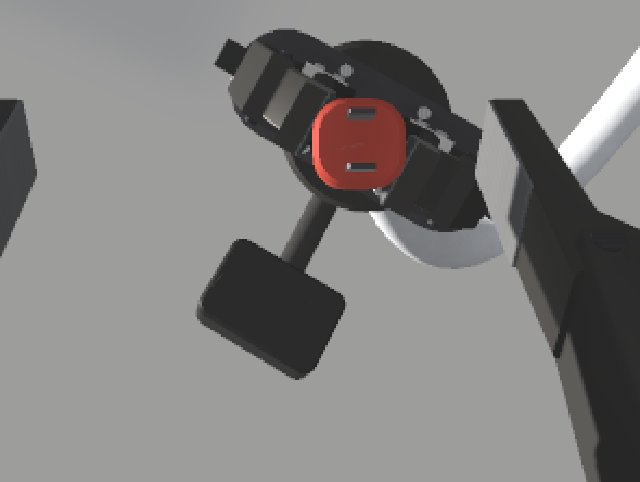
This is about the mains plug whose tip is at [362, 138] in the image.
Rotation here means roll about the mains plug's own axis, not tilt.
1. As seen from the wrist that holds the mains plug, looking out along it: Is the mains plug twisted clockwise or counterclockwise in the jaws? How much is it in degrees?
clockwise, 28.6 deg
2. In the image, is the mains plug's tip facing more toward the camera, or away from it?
toward
